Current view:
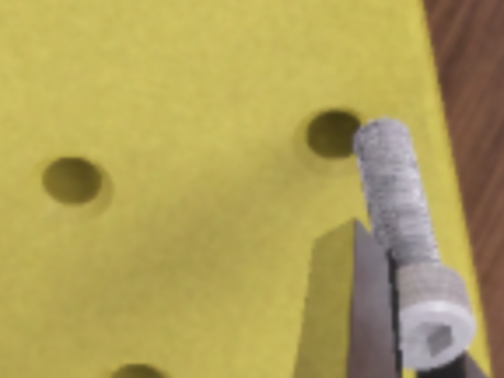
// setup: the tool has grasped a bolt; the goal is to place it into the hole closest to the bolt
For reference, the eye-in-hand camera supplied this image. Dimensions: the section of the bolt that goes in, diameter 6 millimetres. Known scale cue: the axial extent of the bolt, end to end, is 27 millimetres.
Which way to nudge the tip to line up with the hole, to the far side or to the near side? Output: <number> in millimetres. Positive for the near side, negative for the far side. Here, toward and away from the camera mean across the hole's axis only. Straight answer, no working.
-3.3
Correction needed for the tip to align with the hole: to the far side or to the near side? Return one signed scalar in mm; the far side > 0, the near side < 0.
3.3
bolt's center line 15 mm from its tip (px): (405, 244)
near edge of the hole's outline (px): (334, 117)
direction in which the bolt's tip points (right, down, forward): [-0.21, -0.61, 0.76]
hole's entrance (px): (335, 142)
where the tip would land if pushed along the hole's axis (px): (380, 114)
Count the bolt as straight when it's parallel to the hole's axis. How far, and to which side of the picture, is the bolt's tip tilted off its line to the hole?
7° to the left
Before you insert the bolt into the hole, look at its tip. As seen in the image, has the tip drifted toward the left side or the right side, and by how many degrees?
The left side, 7 degrees
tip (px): (381, 137)
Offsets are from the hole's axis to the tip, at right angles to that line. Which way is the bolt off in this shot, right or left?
It's off to the right.
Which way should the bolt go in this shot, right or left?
It should go left.
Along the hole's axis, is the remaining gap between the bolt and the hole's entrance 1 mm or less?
no
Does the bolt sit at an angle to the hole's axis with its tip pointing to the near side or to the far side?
near side
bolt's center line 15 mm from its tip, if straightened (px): (385, 222)
